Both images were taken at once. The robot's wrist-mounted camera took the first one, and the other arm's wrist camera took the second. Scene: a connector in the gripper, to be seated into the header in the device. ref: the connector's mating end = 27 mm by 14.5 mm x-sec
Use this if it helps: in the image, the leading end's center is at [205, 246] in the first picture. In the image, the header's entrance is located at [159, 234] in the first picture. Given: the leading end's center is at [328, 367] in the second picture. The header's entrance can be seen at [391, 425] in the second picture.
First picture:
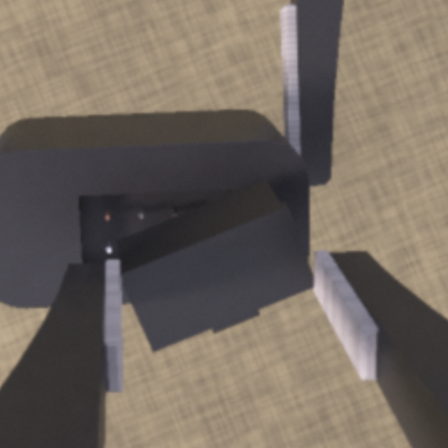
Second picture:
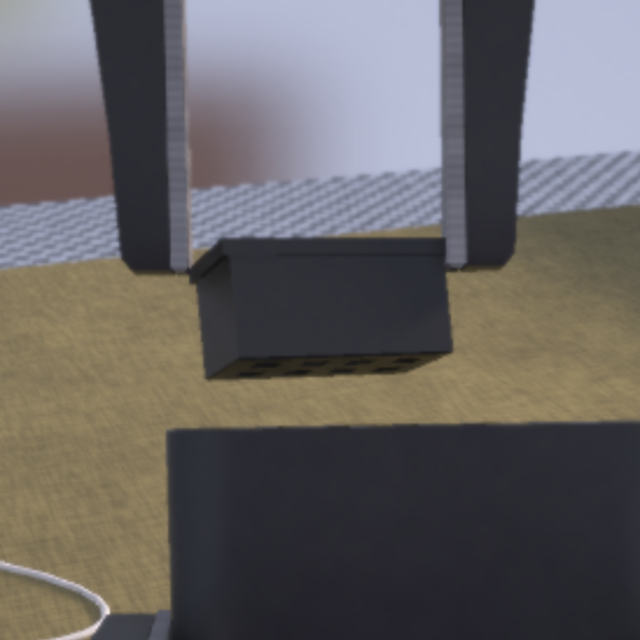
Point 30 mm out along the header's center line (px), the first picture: [166, 288]
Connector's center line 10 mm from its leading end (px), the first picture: [215, 270]
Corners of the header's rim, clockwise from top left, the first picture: [78, 195], [236, 189], [238, 271], [83, 278]
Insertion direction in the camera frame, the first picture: [-0.04, -0.25, 0.97]
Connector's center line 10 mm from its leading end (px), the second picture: [320, 286]
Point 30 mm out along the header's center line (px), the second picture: [388, 174]
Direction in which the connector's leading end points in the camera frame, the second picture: [0.09, 1.00, -0.02]
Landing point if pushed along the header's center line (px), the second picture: [329, 426]
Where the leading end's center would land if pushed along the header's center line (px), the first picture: [202, 234]
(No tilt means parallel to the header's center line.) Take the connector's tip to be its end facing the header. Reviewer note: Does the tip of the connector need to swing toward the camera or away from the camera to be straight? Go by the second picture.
The tip needs to swing 7° away from the camera.
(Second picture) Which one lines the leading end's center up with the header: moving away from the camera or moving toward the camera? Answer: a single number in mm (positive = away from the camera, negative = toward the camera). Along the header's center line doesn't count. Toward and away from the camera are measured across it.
0
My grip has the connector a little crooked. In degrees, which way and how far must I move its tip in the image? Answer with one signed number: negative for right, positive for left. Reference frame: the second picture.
5°
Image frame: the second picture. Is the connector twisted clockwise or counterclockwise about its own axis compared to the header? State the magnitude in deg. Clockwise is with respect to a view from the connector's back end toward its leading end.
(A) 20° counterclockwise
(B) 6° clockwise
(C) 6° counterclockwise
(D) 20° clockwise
A
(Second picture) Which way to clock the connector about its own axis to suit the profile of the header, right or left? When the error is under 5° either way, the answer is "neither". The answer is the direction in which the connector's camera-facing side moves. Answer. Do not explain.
Left
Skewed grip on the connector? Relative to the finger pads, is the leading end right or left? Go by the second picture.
Right
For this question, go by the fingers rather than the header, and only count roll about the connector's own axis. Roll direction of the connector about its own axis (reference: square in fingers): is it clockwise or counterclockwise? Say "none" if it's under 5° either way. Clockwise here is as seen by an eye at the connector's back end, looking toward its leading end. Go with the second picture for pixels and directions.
Counterclockwise
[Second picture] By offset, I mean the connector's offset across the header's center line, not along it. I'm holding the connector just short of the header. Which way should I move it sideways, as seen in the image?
Right.
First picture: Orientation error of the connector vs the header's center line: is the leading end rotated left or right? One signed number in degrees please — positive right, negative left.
-3
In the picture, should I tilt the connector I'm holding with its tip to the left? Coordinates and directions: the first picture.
No
